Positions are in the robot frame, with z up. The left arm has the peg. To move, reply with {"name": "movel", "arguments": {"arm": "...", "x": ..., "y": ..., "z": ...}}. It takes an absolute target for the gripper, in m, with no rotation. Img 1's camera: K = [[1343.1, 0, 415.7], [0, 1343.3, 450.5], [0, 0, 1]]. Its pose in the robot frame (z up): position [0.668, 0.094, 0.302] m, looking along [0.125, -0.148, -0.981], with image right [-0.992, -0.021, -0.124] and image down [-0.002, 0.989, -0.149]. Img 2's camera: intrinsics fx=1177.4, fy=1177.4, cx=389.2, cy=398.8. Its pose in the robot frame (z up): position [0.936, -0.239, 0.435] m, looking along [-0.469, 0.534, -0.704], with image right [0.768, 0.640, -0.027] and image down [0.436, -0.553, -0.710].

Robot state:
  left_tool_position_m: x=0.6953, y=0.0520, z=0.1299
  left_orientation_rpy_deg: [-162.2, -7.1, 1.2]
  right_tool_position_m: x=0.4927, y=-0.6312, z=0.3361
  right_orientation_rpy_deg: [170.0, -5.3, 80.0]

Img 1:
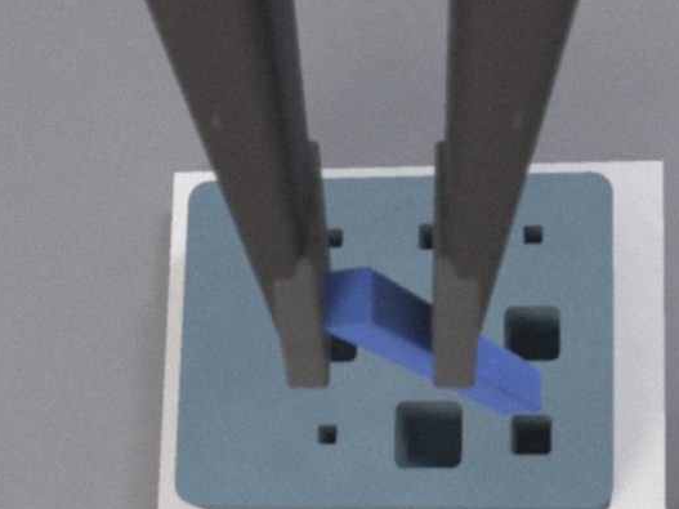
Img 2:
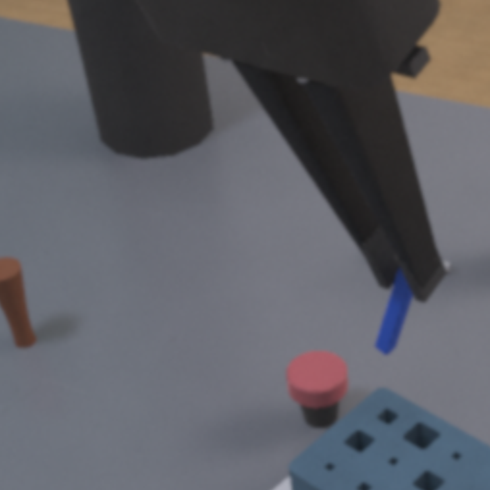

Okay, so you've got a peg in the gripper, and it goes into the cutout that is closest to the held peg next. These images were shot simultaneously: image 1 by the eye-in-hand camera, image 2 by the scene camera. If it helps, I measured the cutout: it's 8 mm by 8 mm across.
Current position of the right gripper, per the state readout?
x=0.4927, y=-0.6312, z=0.3361
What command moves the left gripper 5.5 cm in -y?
{"name": "movel", "arguments": {"arm": "left", "x": 0.6953, "y": -0.0030, "z": 0.1299}}
